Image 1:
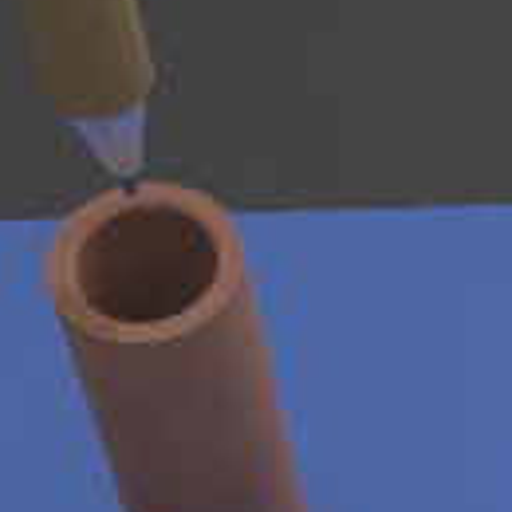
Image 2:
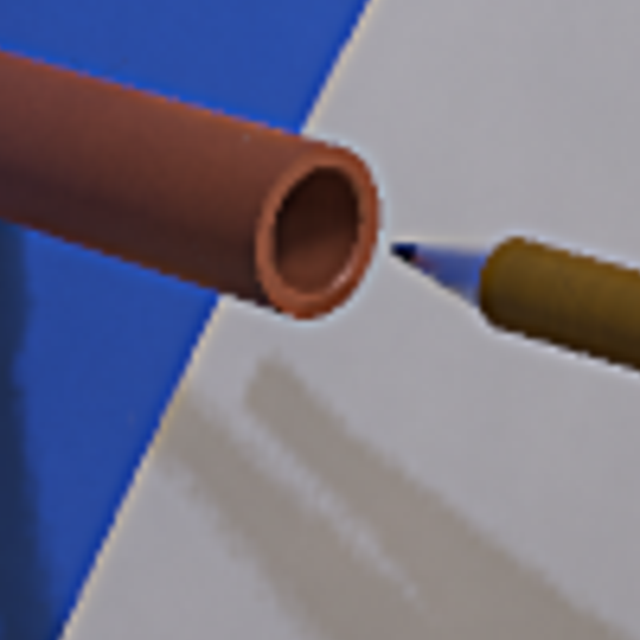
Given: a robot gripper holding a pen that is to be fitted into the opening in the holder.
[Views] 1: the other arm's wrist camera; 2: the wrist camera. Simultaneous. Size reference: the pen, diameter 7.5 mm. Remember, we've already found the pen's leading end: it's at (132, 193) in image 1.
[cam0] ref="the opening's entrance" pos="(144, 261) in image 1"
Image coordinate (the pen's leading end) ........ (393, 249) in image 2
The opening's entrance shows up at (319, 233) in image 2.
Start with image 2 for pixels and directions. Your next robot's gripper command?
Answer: It's lined up and straight, so push it straight in.
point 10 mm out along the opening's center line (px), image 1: (120, 176)
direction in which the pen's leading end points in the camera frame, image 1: [0.00, 0.46, 0.89]
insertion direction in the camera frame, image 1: [0.00, 0.46, 0.89]
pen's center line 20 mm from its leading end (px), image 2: (579, 303)
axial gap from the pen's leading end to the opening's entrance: 8.2 mm
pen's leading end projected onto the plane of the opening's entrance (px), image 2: (323, 227)
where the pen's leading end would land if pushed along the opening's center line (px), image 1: (151, 262)
